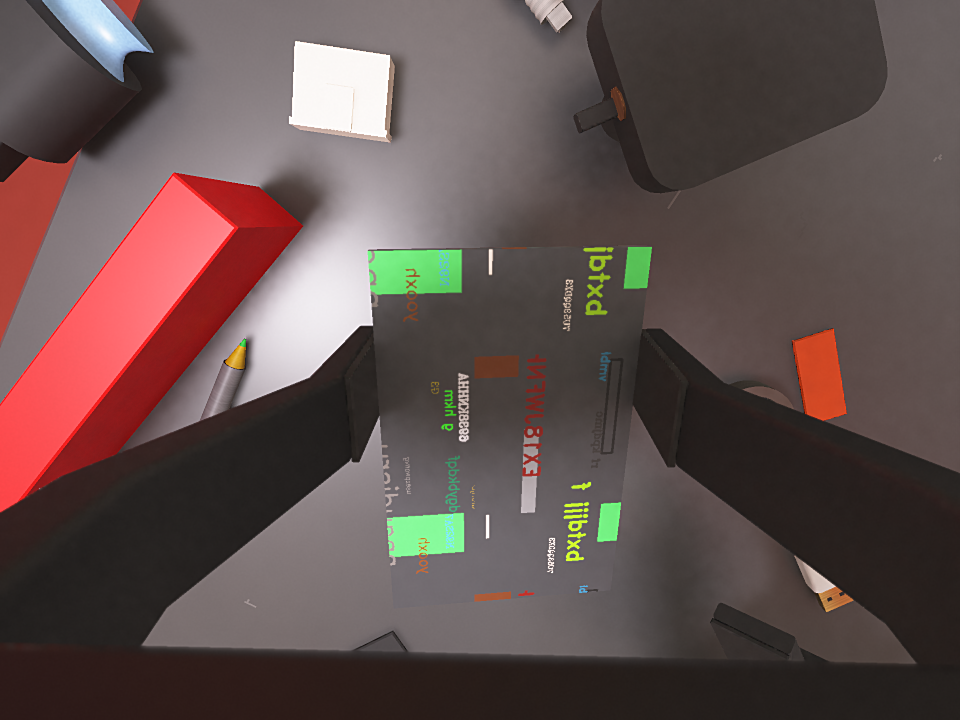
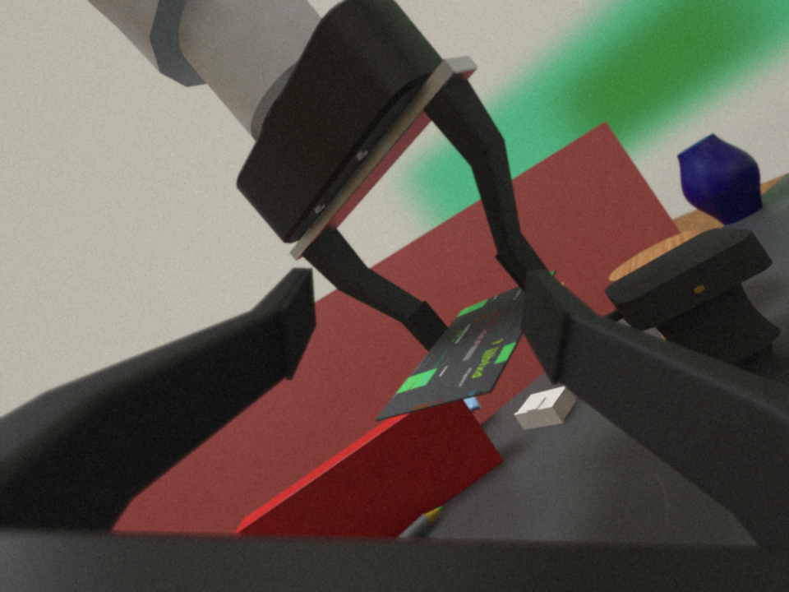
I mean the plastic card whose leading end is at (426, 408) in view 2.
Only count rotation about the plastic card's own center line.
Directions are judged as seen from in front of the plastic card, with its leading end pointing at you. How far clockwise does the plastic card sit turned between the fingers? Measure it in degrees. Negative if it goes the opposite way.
8
